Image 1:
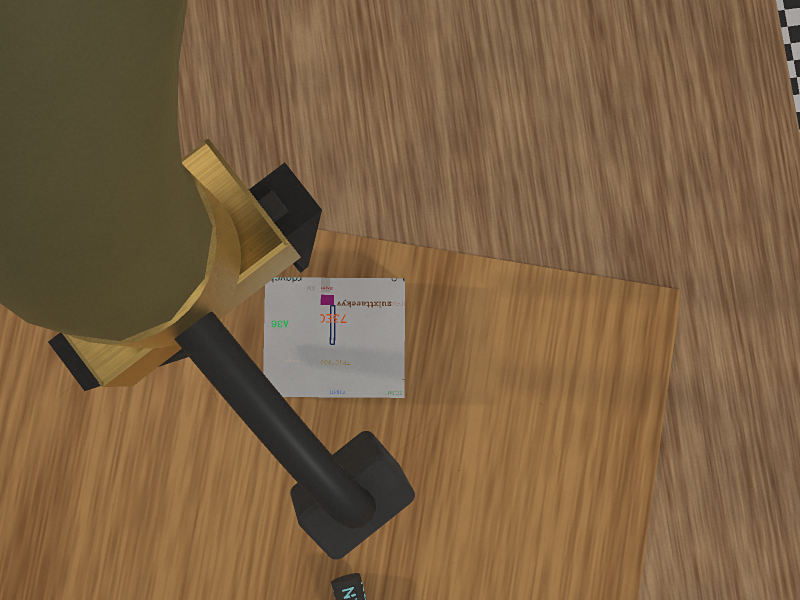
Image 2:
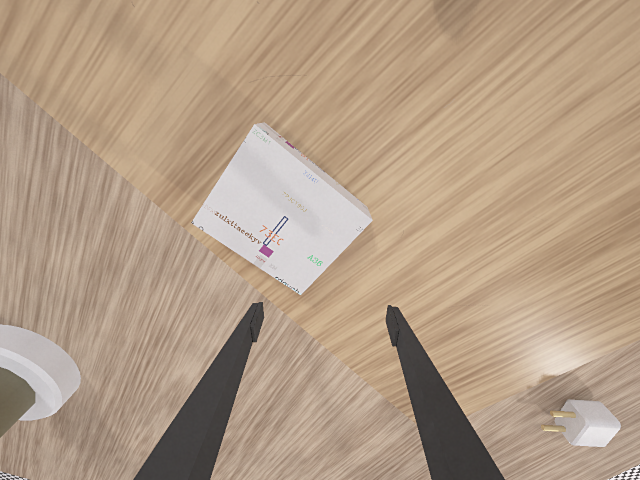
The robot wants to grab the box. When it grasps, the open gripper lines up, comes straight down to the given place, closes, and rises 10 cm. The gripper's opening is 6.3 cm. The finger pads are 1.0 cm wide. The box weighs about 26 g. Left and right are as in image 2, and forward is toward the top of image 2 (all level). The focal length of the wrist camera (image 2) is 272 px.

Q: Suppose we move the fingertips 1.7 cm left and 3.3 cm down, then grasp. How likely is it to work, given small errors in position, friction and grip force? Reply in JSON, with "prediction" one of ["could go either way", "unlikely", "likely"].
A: {"prediction": "unlikely"}

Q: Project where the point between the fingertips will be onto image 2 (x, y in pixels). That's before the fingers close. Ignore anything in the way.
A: (297, 276)
